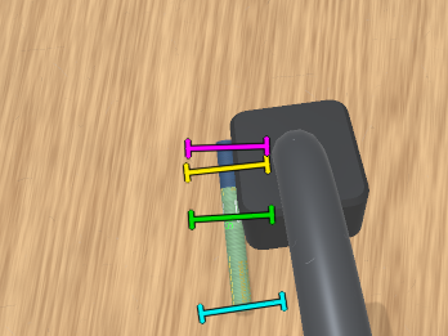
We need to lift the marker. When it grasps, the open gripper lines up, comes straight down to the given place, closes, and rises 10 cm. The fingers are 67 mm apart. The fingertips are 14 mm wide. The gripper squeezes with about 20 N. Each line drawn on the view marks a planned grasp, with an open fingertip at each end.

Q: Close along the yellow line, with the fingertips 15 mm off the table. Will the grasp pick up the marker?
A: No.
